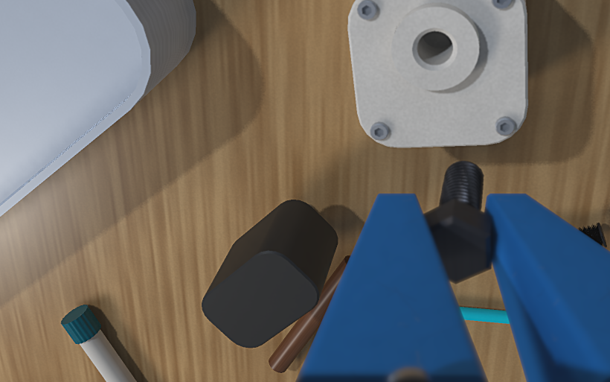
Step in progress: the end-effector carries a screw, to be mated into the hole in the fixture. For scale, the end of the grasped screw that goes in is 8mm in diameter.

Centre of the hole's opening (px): (434, 49)
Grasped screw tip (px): (464, 177)
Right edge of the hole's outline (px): (452, 51)
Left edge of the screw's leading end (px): (445, 174)
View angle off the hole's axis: 18°
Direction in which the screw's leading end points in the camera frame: [0.26, -0.49, 0.83]
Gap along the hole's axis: 36 mm
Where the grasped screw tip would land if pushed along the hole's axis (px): (469, 110)
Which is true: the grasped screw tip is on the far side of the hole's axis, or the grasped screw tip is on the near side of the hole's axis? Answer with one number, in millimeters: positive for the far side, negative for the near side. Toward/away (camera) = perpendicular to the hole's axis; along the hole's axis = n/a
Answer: 14
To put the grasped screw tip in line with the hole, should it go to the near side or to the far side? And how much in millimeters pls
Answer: 14 mm to the near side
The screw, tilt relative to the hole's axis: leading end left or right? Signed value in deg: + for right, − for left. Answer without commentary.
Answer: 1
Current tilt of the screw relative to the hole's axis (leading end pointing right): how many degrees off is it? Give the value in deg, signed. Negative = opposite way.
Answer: 1
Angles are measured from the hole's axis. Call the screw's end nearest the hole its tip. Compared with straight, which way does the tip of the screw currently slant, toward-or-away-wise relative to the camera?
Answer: Toward the camera
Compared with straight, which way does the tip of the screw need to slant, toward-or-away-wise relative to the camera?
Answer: Away from the camera
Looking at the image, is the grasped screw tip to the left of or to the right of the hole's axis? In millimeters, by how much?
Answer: 10 mm right
